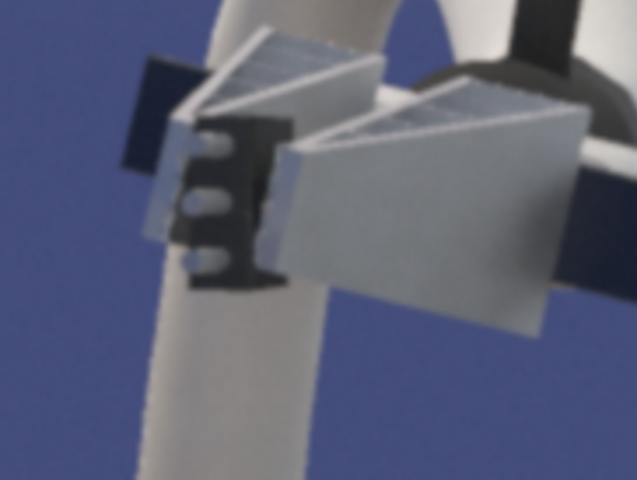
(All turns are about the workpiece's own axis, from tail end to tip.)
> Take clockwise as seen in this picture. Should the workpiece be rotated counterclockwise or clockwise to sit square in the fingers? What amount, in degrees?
Clockwise, 13°
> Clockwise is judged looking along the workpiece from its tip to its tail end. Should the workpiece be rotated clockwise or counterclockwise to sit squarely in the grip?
Clockwise
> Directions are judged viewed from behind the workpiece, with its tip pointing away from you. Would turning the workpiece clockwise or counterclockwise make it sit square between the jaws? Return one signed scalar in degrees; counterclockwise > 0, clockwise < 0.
+13
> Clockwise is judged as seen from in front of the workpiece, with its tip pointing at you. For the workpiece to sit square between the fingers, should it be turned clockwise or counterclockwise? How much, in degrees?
Clockwise, 13°
